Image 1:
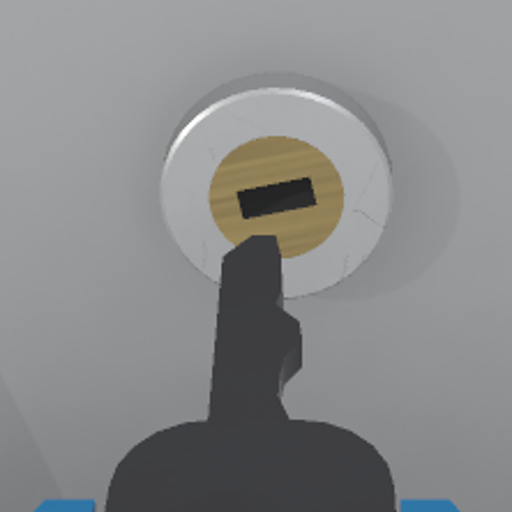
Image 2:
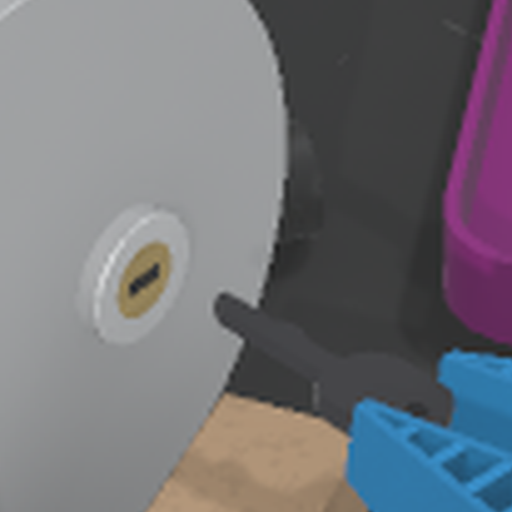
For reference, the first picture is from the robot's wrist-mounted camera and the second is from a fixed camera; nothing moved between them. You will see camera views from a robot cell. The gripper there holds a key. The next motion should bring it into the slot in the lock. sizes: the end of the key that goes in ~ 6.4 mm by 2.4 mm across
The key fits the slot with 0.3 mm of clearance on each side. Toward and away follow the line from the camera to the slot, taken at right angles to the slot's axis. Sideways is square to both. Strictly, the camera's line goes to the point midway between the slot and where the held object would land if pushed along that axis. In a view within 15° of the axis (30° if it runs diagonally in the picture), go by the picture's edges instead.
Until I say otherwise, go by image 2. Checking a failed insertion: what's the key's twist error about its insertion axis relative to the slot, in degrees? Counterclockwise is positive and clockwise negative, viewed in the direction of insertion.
-12°
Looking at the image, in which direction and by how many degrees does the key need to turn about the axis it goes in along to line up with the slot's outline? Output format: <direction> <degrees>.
counterclockwise 12
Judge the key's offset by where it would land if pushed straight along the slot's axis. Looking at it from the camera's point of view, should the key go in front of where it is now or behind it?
behind
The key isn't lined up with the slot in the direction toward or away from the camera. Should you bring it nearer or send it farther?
Farther
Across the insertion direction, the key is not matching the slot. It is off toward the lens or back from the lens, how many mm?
Toward the lens, 2.3 mm.
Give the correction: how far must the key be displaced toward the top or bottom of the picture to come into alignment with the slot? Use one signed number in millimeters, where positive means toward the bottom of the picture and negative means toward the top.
+2.3 mm
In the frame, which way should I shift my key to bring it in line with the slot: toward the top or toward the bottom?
bottom
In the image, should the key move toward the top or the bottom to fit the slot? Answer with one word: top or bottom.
bottom
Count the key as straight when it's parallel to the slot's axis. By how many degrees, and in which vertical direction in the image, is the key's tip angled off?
4° up
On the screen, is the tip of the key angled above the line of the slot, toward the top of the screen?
Yes
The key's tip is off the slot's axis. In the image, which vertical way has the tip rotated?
Up
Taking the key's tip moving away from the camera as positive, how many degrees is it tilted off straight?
-3°
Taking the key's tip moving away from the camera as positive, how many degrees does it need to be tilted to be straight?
3°
